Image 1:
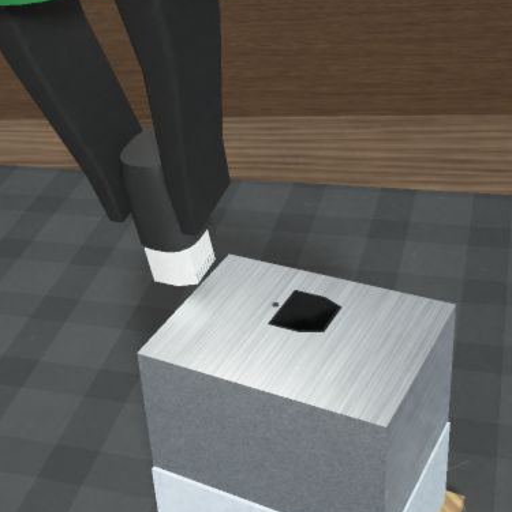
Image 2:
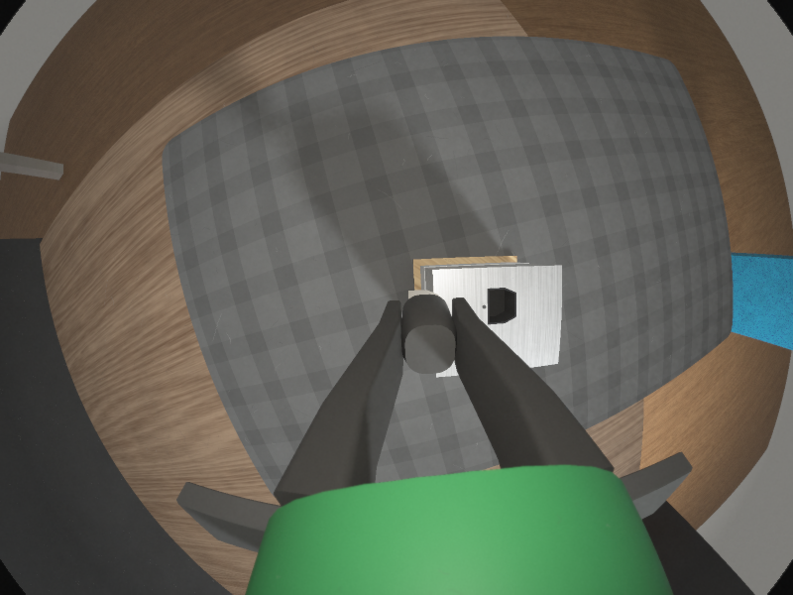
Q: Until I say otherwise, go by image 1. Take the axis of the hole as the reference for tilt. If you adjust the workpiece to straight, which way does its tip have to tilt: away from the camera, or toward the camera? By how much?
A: Toward the camera, 8 degrees
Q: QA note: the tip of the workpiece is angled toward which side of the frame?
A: Right
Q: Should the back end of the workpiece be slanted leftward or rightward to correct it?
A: It should be slanted rightward.
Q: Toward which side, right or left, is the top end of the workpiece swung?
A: left
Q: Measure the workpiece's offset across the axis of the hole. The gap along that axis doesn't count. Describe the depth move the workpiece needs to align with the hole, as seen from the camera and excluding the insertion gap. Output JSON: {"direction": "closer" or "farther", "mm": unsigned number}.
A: {"direction": "closer", "mm": 22.9}
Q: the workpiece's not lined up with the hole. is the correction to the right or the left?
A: to the right
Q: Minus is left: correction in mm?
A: 35.5 mm
